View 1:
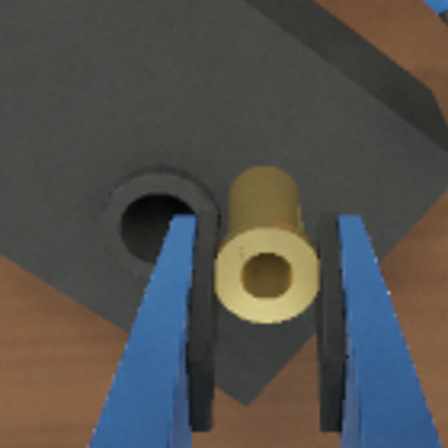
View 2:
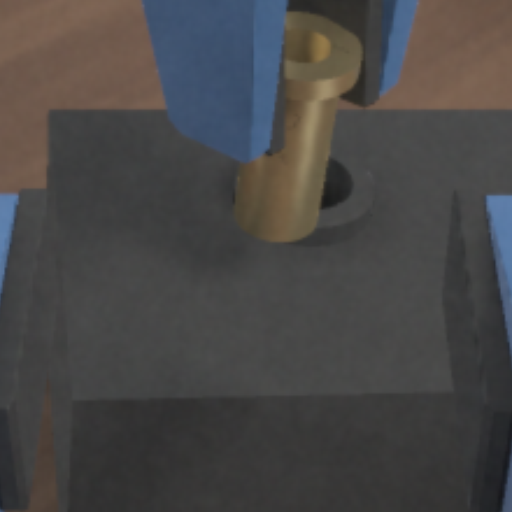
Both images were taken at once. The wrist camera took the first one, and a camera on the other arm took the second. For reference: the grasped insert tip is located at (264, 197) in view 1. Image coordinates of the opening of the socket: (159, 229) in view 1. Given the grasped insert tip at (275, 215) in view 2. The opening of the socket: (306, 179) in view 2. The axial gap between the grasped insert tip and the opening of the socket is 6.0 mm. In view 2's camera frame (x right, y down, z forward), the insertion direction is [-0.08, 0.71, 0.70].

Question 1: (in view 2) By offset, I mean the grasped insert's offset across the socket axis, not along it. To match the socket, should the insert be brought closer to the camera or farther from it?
Farther
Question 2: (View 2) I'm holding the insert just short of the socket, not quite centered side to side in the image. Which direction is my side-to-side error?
Leftward.
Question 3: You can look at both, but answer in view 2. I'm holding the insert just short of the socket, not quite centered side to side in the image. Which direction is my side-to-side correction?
Rightward.
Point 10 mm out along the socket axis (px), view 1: (154, 268)
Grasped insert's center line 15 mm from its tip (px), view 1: (266, 258)
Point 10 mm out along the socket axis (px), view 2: (319, 98)
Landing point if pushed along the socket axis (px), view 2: (268, 263)
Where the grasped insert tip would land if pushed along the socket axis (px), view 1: (263, 176)
